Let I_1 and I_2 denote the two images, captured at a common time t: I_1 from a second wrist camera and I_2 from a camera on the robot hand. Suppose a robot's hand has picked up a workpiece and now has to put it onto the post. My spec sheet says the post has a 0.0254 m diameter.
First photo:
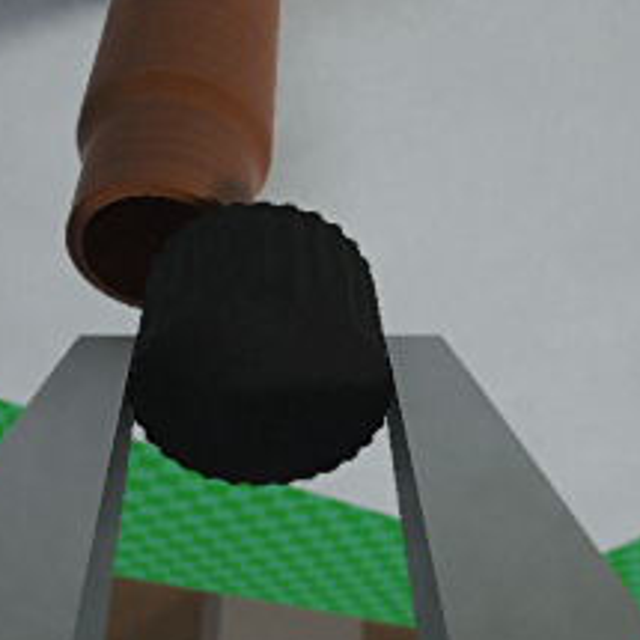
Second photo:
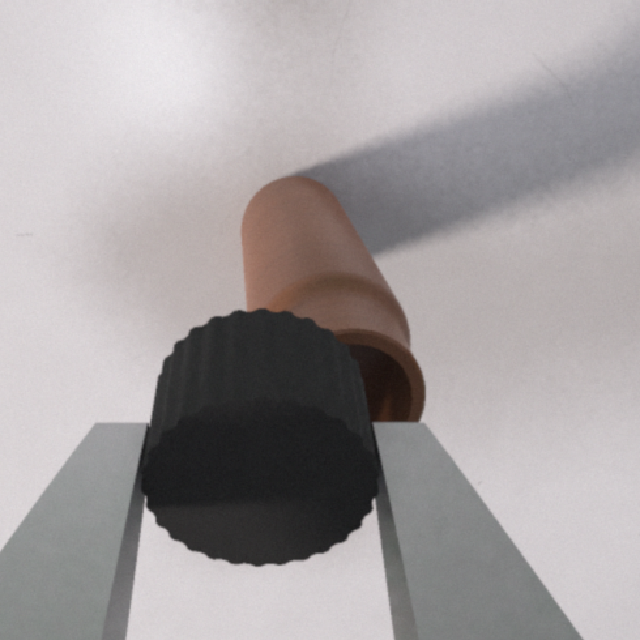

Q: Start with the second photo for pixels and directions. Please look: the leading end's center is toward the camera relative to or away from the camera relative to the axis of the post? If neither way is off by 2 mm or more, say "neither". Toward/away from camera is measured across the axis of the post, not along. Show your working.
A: The second photo: leading end at (260, 398), post at (347, 405)
The first photo: leading end at (260, 301), post at (158, 254)
Let g be the gap along the axis, d the offset away from the second photo's camera, and s the offset to the right in the second photo
s ≈ -13.0 mm
In the second photo it looks -4.9 mm out along the axis: 0.48 g + 0.87 d + 0.1 s = -4.9
In the first photo it looks 3.8 mm out along the axis: 0.72 g - 0.63 d + 0.29 s = 3.8
Solving: g = 4.6 mm, d = -6.7 mm
Answer: toward
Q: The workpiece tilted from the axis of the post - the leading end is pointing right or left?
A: right
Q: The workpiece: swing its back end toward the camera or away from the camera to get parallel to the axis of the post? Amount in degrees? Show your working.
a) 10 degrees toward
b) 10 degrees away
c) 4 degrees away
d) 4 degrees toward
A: Leading end at (260, 398)
10 mm back along its center line: (260, 442)
If it were straight, that would be at (263, 430)
The difference has a component of 11.2 px away from the camera
At about 6.22 px/mm, that's 11.2 / 6.22 = 1.8 mm
Its back end leans asin(1.8 / 10) = 10° that way, so its leading end points toward the camera
Answer: a
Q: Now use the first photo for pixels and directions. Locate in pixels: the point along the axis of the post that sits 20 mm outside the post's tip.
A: (139, 372)
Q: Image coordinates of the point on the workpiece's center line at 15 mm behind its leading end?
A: (260, 375)
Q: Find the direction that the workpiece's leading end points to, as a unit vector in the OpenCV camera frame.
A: [0.00, -0.68, 0.73]
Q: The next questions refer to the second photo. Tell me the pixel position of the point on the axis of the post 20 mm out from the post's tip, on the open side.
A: (368, 472)
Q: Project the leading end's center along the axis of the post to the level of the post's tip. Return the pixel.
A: (258, 385)
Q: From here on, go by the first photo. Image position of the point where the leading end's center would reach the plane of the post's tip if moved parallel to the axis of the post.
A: (261, 276)
